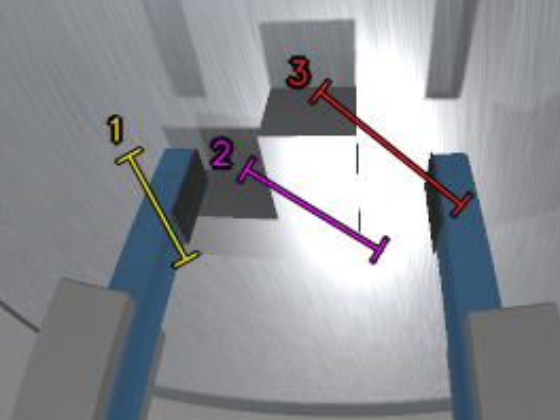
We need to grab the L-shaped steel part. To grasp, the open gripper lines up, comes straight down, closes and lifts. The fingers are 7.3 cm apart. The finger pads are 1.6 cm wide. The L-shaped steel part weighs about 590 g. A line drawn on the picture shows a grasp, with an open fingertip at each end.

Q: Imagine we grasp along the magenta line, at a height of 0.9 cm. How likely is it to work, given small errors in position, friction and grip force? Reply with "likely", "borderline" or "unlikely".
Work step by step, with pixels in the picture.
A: Open fingertips: (246, 169) and (379, 249)
Way in: clear.
The fingers overlap it by 1.4 cm from their tips.
Width at the pads: 4.7 cm
Once gripped, the pads press on it about 20° from head-on.
Weight: about 590 g
Center of mass: (282, 197), 1.3 cm horizontally from the middle of where it's gripped
The pads can hold that.
Answer: likely
